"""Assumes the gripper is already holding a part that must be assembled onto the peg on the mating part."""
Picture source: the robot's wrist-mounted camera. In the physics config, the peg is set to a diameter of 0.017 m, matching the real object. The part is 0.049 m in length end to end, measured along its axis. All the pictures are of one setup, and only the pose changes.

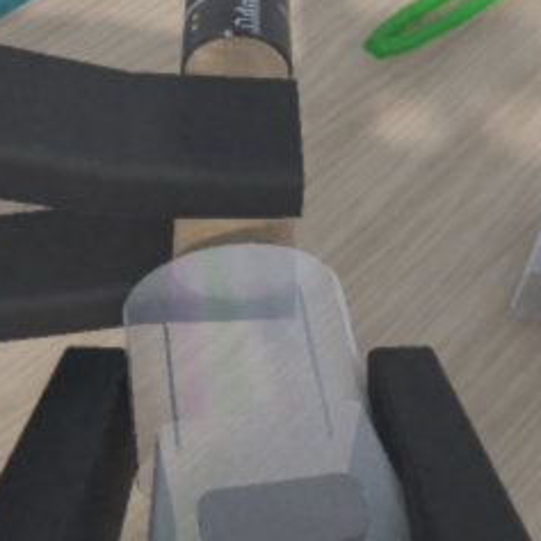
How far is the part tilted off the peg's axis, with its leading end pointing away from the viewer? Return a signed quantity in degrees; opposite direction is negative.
2.9

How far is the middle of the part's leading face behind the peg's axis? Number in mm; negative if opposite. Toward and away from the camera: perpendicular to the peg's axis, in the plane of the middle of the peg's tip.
-3.1
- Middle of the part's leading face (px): [233, 308]

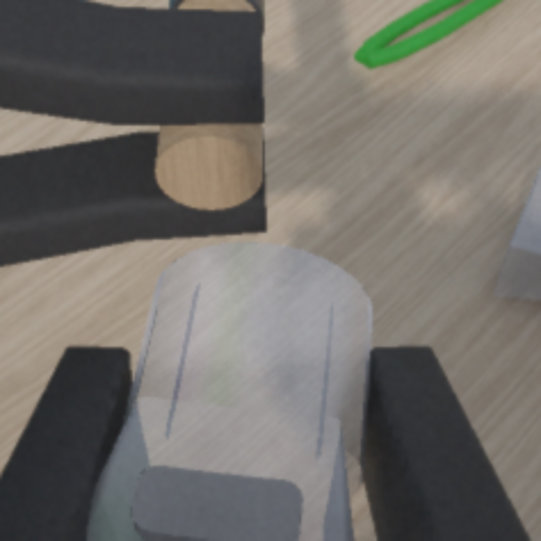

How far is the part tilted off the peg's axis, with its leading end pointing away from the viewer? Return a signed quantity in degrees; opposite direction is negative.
-0.3

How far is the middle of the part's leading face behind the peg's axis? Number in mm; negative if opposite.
-7.9
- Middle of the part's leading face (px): [262, 308]

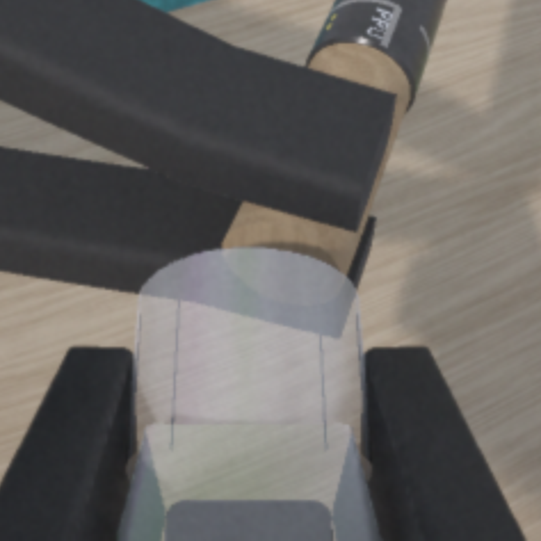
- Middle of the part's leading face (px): [248, 307]

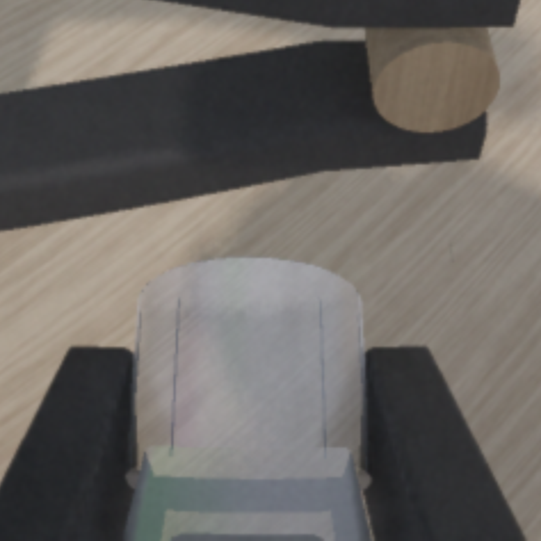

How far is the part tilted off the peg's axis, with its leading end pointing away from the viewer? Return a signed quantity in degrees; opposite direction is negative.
-5.5

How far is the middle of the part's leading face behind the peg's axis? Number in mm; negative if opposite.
13.4
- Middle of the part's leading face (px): [249, 306]

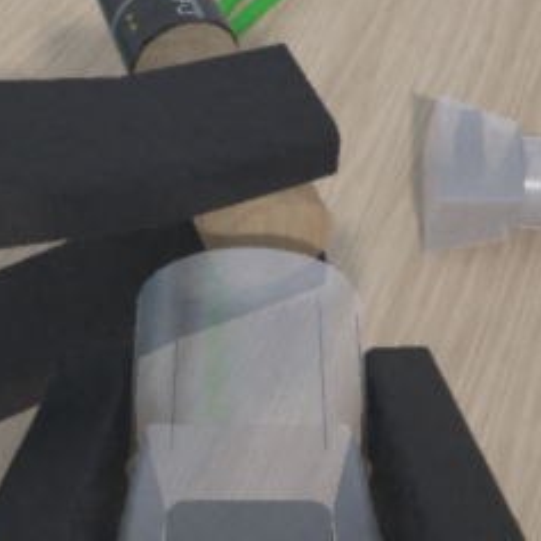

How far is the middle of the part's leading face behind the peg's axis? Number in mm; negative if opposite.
0.2
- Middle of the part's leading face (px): [248, 307]

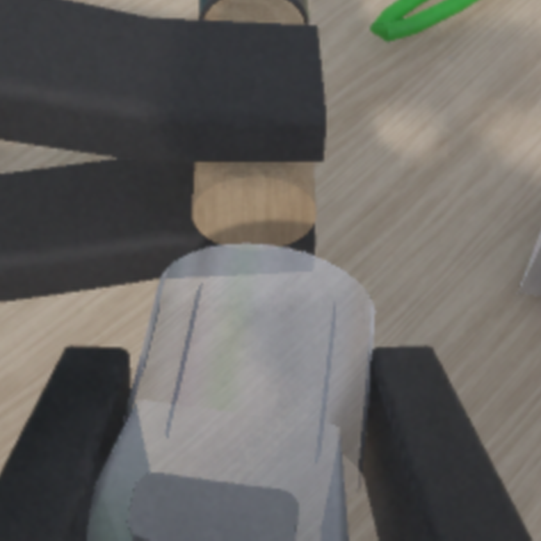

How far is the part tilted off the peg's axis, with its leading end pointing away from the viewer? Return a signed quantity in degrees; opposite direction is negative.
2.5

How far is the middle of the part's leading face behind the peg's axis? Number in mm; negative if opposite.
2.0
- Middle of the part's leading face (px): [265, 308]

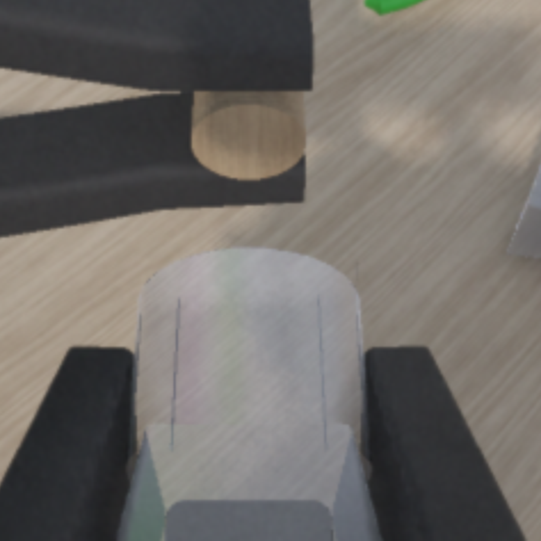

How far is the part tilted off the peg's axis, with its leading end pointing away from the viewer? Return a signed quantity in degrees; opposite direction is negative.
0.0

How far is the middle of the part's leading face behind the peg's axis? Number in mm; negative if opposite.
0.0
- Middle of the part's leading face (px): [248, 307]
